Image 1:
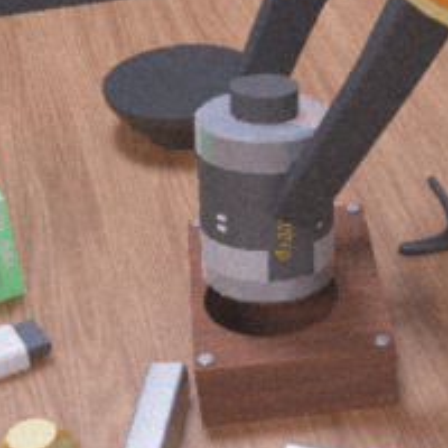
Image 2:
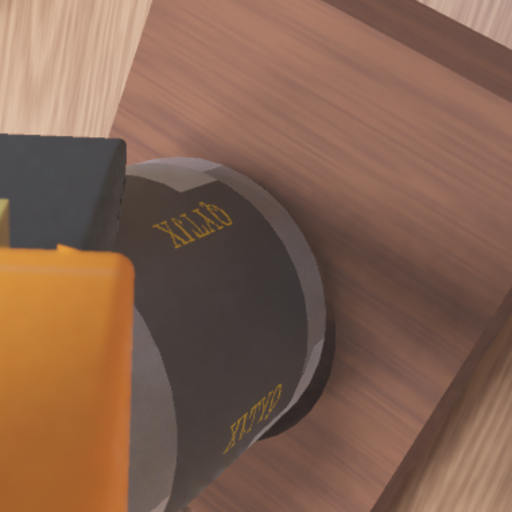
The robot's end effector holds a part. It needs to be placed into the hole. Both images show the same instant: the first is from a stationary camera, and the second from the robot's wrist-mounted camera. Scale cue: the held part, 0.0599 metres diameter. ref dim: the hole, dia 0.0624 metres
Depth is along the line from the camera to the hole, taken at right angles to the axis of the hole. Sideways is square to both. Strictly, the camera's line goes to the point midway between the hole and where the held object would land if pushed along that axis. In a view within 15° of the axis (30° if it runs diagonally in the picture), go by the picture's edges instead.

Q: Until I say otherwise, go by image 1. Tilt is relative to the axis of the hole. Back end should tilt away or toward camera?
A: toward

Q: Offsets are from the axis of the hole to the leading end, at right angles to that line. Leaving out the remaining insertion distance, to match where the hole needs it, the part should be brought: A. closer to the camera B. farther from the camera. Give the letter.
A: A

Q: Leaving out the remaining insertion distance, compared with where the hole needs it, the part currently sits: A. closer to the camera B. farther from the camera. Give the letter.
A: B

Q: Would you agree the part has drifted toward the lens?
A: No

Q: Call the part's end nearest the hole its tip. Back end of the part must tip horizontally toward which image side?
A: Left
